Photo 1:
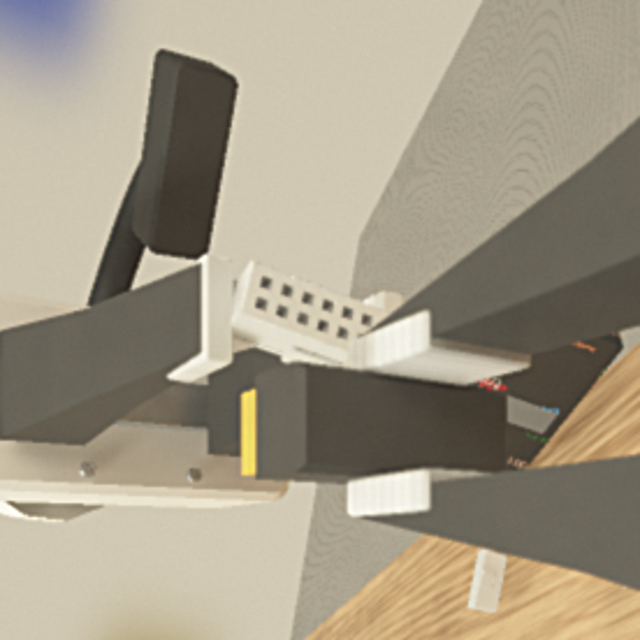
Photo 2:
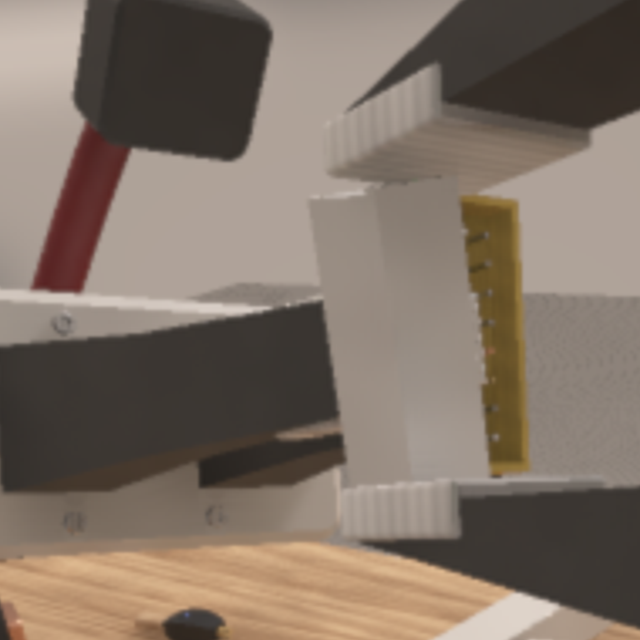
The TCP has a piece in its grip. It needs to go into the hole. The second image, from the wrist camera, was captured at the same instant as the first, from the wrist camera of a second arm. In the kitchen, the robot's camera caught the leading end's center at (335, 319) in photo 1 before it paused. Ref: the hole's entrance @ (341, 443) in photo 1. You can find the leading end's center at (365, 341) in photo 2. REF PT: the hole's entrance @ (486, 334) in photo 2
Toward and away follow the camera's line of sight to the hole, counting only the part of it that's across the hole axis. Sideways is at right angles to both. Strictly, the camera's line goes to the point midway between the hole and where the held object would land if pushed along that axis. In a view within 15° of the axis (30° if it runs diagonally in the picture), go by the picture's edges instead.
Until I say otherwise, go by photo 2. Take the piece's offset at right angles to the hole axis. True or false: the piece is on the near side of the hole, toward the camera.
True

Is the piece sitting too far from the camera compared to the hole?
No

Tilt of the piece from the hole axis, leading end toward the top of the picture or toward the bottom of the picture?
Up

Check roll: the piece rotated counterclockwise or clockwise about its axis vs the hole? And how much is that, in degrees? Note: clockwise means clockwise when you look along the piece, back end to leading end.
Counterclockwise, 13 deg

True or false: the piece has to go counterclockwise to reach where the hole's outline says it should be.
False.

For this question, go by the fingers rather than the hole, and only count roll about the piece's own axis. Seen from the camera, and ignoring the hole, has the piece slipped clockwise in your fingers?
No

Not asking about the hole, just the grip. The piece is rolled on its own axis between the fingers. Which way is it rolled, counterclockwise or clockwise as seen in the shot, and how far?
Counterclockwise, 13°
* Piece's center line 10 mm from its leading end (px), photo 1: (320, 332)
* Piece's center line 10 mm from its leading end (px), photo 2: (409, 346)
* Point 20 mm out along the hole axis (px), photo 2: (579, 311)
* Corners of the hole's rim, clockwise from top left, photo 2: (448, 199), (512, 208), (523, 463), (459, 464)
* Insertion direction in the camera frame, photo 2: [-0.58, 0.00, 0.81]
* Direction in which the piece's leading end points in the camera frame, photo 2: [-0.58, -0.20, 0.79]
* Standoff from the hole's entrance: 7.9 mm
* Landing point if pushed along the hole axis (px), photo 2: (334, 350)
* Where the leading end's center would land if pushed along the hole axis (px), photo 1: (356, 310)
